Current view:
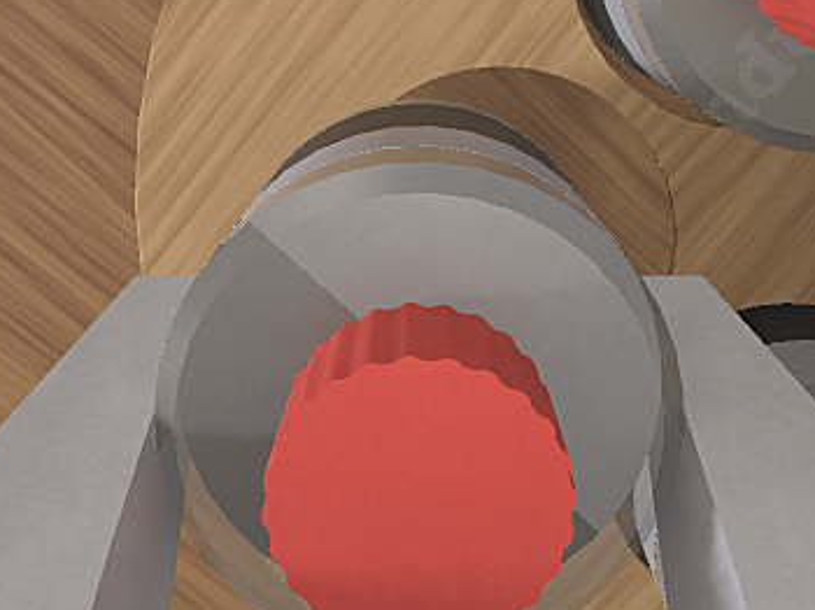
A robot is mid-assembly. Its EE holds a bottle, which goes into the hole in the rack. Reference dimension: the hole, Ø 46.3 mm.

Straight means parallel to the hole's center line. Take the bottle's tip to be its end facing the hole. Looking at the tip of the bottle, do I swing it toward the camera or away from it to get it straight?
Toward

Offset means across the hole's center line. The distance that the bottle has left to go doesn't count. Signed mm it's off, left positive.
10.1 mm

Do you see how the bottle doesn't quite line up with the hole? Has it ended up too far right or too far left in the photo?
It's ended up too far left.

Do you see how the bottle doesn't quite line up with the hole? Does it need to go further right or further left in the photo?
It needs to go further right.
